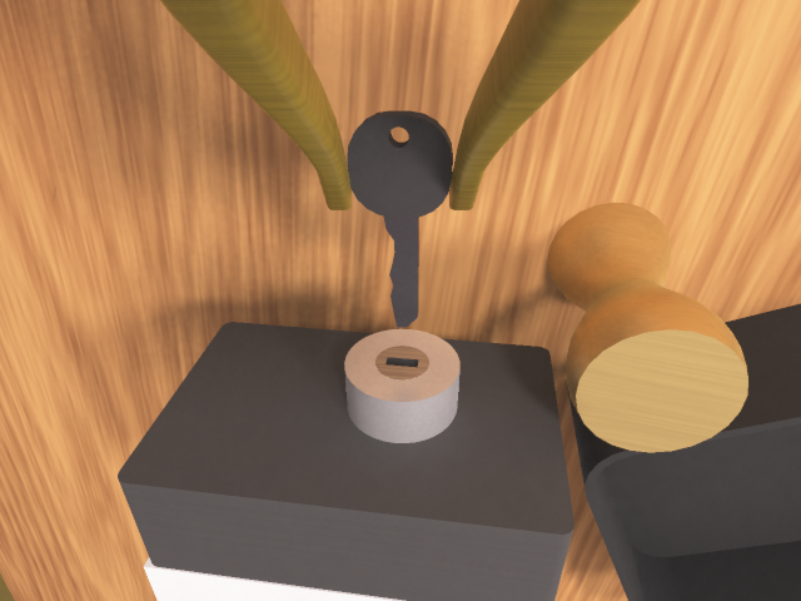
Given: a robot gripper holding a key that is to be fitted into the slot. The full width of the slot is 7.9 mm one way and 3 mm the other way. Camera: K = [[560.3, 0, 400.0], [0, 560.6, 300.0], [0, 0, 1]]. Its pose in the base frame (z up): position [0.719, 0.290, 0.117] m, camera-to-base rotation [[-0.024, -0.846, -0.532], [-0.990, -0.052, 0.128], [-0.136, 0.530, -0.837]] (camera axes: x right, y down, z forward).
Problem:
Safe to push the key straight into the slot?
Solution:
Yes. It's lined up and straight, so push it straight in.
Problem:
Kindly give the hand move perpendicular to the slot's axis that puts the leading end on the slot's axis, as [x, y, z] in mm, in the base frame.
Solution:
[0.0, 0.0, -0.2]
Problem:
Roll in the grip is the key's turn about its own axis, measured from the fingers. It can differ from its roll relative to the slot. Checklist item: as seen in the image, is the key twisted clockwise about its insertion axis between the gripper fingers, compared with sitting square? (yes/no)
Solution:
Yes
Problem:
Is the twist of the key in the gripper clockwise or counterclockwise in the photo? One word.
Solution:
clockwise
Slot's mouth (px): [402, 362]
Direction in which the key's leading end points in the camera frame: [0.01, 0.84, 0.54]
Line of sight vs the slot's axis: 51 degrees
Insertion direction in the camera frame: [0.00, 0.84, 0.53]
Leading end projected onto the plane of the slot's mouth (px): [402, 362]
